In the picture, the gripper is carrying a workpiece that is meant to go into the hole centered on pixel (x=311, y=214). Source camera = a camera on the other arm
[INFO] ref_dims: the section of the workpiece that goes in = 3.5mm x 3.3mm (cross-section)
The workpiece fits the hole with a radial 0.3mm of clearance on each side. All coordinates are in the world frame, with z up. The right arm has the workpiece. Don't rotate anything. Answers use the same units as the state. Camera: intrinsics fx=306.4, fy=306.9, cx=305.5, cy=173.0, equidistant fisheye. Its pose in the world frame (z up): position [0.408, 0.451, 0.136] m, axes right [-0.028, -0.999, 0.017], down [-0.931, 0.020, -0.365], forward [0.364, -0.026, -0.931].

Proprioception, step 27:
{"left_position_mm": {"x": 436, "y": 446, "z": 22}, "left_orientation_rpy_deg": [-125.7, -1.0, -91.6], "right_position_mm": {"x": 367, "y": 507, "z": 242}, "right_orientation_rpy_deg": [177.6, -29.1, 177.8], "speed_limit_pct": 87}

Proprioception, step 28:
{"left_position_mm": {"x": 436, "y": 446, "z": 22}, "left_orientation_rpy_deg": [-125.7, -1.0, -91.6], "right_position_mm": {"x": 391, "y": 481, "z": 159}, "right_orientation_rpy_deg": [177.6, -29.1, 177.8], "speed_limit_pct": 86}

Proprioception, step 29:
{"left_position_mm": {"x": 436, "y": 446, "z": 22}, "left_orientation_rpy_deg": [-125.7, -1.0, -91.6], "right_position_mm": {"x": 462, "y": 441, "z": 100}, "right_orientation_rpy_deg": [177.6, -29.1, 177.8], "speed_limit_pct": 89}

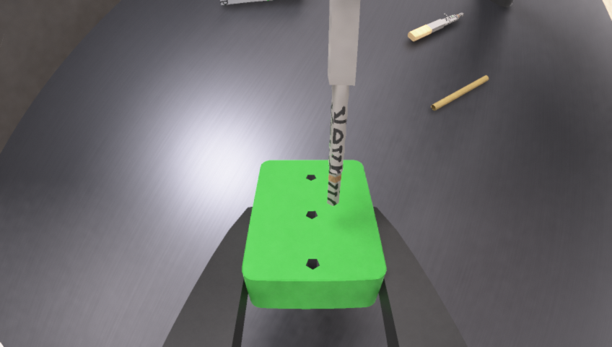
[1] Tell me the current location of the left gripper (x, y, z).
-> {"x": 436, "y": 446, "z": 22}
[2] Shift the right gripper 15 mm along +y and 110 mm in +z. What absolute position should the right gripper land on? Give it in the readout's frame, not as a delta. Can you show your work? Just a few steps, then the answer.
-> Now at {"x": 462, "y": 441, "z": 100}
Move by {"x": 0, "y": 15, "z": 110}
x: 462 + 0 = 462
y: 441 + 15 = 456
z: 100 + 110 = 210
So: {"x": 462, "y": 456, "z": 210}
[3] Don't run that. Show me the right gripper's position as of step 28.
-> {"x": 391, "y": 481, "z": 159}
